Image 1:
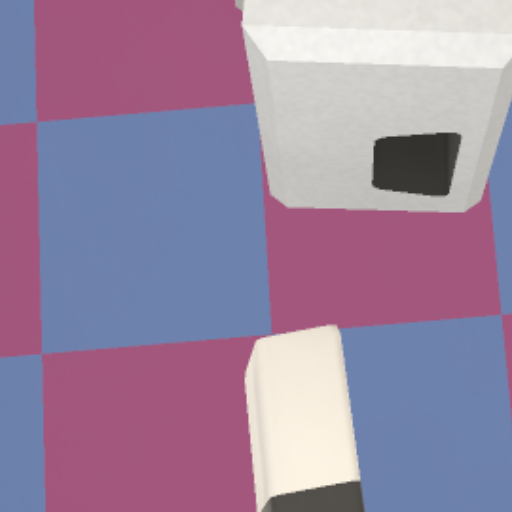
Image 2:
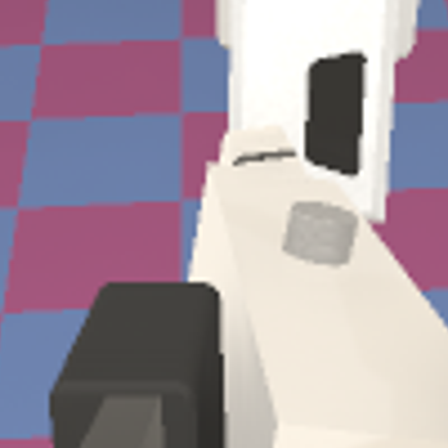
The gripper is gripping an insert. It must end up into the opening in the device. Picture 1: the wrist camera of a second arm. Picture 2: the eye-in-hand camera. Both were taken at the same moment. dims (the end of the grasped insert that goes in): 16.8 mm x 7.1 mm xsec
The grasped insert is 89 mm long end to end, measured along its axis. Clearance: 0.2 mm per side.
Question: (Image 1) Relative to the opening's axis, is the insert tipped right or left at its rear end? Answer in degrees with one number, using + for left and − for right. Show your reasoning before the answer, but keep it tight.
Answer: Tip at [288, 351]
10 mm back along its center line: [301, 470]
If it were straight, that would be at [280, 472]
The difference has a component of 21.1 px right
At about 11.66 px/mm, that's 21.1 / 11.66 = 1.8 mm
Its rear end leans asin(1.8 / 10) = 10° that way, so its tip points left
Final answer: -10
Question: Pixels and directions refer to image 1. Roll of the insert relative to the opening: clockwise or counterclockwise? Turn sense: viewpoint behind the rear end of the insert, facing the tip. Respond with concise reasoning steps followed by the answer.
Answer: Across its tip, its midline runs from [250, 356] to [325, 347]
Matched to the opening, that would run from [250, 357] to [325, 345]
So it's rolled about 9° clockwise
Final answer: clockwise
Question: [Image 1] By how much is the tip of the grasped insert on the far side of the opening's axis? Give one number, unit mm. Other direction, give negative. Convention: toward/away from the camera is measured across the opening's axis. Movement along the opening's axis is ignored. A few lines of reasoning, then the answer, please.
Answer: Image 1: tip at [288, 351], opening at [414, 165]
Image 2: tip at [243, 185], opening at [334, 113]
Let g be the gap along the axis, d the offset away from image 1's camera, and s the offset to the right in image 1
s ≈ -10.8 mm
In image 1 it looks 16.7 mm out along the axis: 0.94 g + 0.34 d + 0.02 s = 16.7
In image 2 it looks 9.6 mm out along the axis: 0.24 g + 0.97 d - 0.01 s = 9.6
Solving: g = 15.9 mm, d = 5.9 mm
Final answer: 5.9
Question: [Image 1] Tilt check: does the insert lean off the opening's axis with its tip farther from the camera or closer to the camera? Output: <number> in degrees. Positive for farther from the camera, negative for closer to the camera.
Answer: 1
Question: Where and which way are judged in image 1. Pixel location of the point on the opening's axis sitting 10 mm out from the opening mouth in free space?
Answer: [412, 273]
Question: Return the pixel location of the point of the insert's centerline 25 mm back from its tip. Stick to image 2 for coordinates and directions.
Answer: [267, 250]
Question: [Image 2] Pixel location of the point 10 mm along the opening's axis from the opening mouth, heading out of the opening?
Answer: [333, 132]
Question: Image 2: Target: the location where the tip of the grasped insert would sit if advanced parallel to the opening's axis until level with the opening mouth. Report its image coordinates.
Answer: [252, 151]
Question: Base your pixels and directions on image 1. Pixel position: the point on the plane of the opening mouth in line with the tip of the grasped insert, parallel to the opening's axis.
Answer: [299, 183]
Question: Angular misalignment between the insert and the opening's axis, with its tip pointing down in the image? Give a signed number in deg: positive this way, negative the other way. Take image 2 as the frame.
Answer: 0
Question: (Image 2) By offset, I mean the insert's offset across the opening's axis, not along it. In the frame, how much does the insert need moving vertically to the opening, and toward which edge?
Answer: 5.3 mm, toward the top edge
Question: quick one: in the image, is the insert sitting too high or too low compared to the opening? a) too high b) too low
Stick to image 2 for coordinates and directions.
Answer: b
